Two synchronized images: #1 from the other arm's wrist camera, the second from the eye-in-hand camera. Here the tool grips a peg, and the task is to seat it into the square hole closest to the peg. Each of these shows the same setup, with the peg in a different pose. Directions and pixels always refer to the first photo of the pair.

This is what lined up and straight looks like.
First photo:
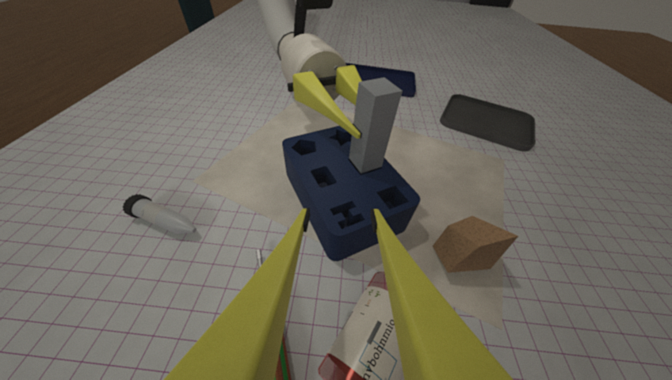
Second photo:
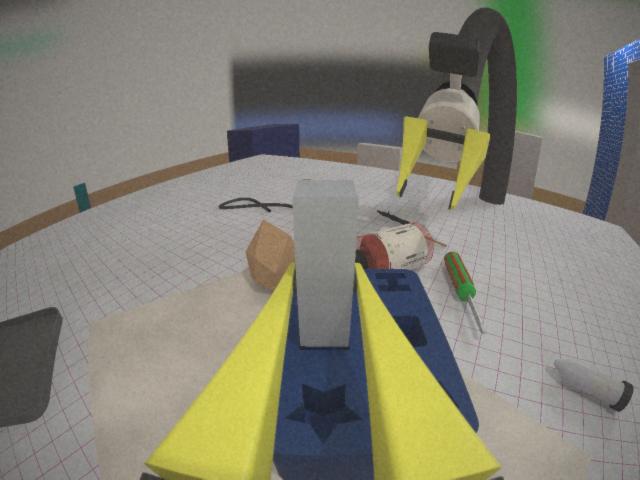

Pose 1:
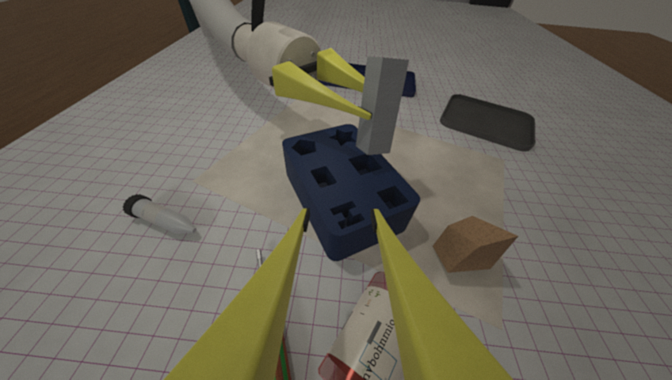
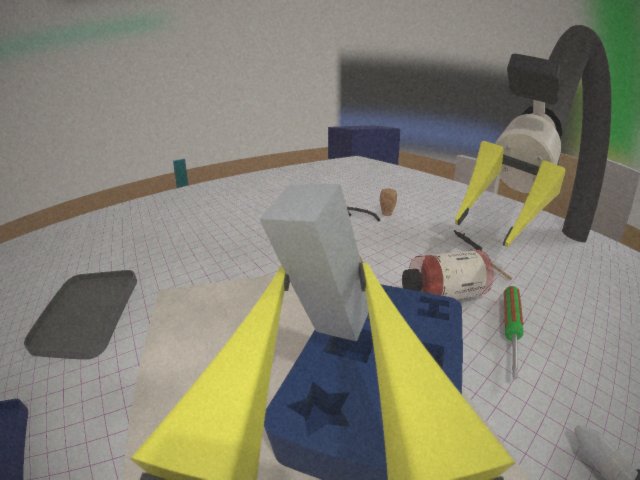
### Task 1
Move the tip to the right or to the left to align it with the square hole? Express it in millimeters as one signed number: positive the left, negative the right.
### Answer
+4.9

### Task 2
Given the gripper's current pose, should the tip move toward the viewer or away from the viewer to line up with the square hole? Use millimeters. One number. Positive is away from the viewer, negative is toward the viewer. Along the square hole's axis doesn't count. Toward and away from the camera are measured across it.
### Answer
-3.2

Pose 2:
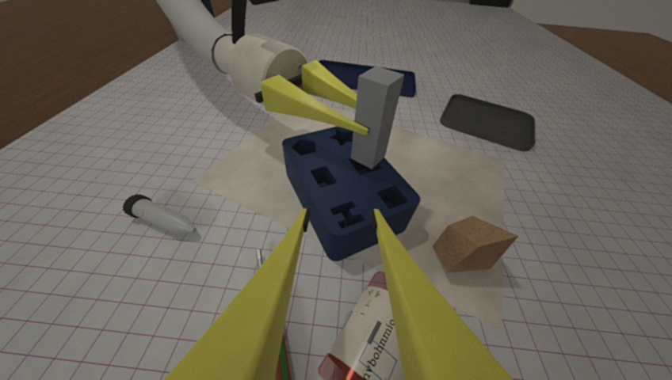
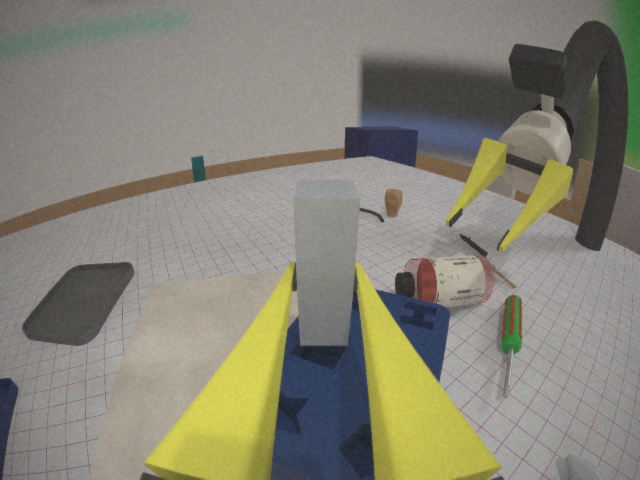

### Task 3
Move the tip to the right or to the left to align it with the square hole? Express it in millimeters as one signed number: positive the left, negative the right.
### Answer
+2.0

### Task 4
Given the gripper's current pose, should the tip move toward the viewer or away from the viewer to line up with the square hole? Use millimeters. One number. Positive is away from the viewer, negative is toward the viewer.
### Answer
+2.5

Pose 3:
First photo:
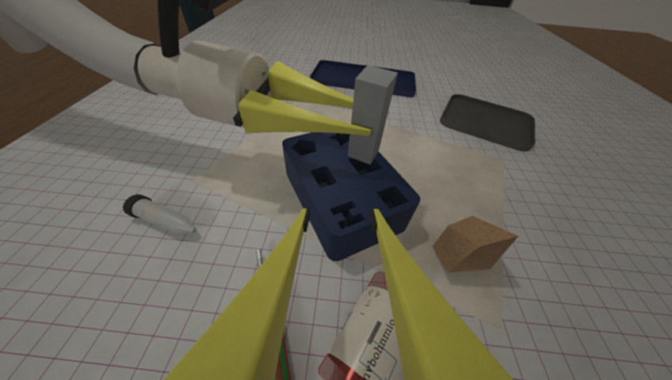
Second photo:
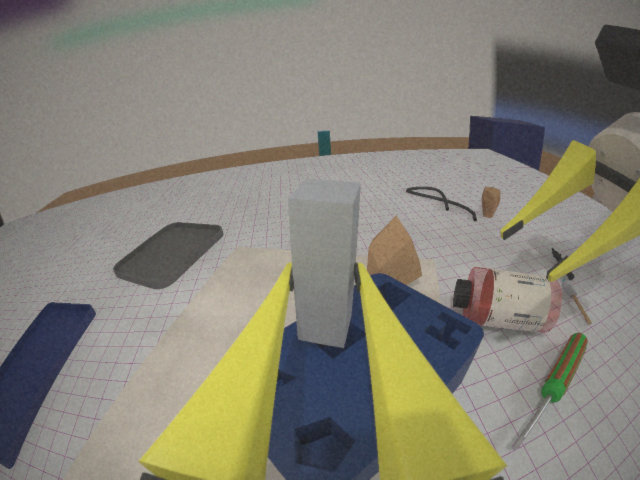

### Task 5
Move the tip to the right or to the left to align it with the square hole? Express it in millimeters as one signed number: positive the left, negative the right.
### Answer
-3.5

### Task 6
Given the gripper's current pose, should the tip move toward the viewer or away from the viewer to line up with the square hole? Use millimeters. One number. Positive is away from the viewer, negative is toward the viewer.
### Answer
-5.2

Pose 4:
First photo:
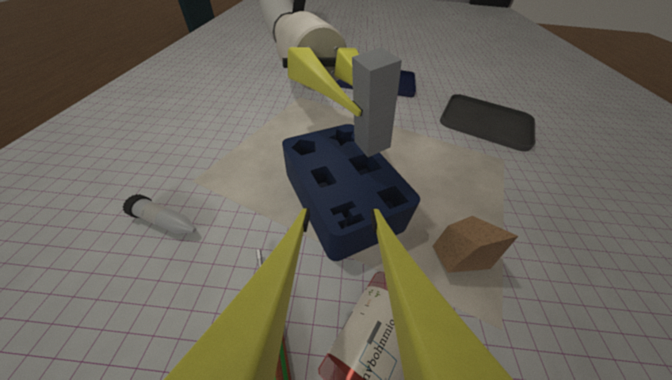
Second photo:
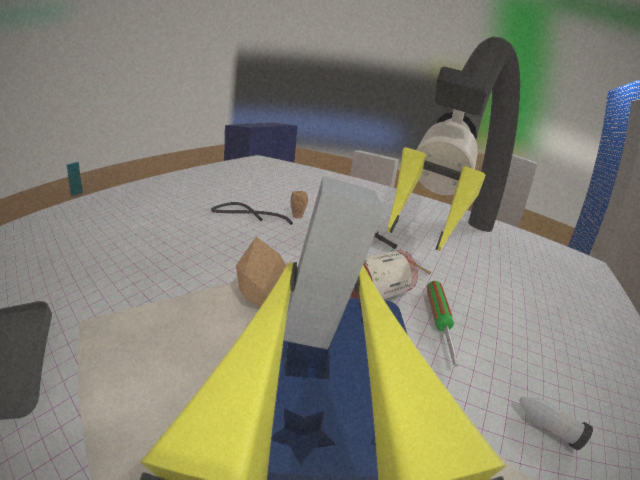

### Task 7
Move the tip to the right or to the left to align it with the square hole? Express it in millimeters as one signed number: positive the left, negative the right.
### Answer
+3.5

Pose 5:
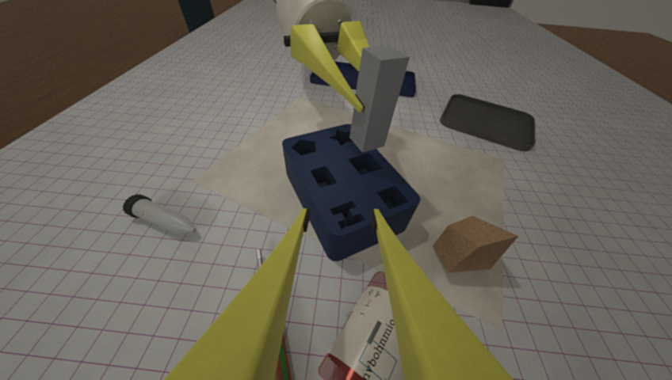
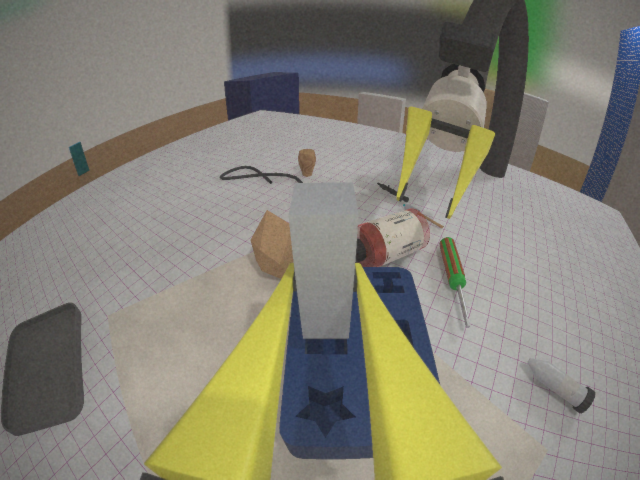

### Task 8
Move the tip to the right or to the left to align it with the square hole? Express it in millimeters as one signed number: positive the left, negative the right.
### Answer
-2.5

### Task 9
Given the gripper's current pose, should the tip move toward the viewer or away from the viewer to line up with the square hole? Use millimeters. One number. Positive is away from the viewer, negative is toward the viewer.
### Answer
-4.2
